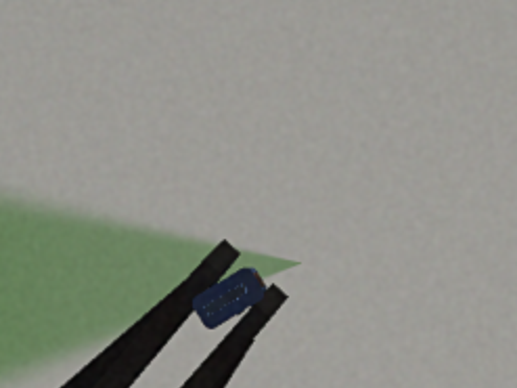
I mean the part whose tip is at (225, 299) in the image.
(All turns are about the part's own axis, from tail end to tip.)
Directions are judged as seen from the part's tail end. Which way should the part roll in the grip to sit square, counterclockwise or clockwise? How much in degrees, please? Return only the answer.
Clockwise, 17 degrees
